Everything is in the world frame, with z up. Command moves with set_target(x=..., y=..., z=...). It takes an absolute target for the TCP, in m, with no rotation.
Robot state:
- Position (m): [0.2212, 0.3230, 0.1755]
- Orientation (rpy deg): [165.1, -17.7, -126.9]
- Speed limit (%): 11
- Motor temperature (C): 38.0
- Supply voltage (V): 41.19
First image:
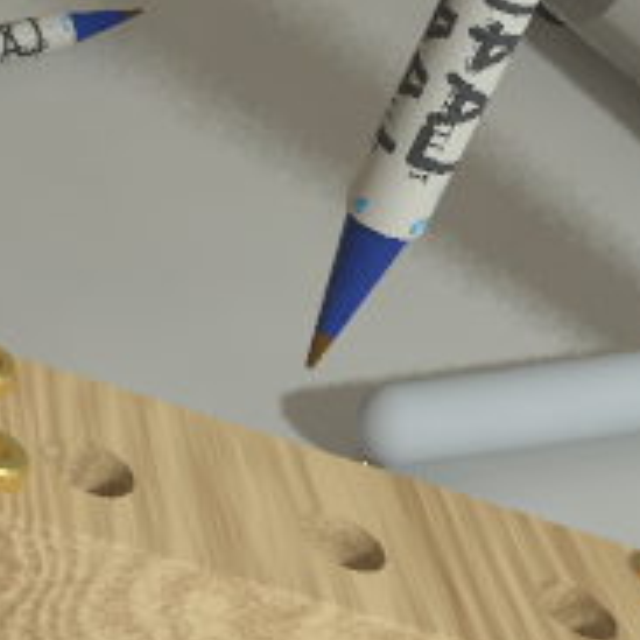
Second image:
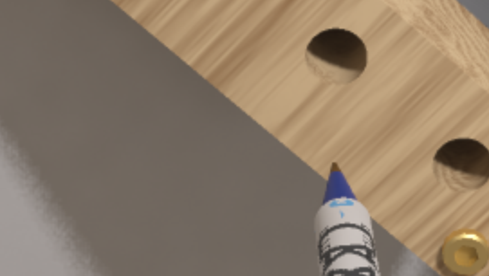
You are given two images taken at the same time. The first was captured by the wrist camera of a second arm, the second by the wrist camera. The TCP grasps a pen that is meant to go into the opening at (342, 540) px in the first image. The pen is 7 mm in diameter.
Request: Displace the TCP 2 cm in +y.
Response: set_target(x=0.2212, y=0.3430, z=0.1755)
